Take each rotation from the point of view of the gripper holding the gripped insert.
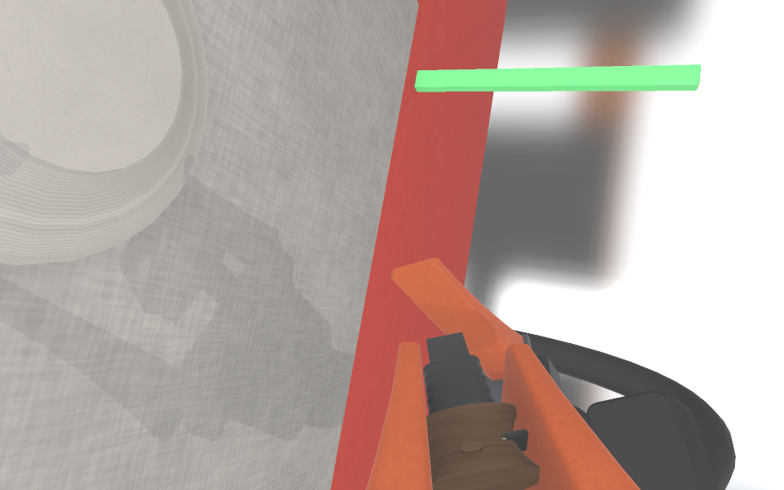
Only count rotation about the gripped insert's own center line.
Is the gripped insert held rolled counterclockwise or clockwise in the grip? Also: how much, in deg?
Counterclockwise, 13°
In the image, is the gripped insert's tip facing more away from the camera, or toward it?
Away
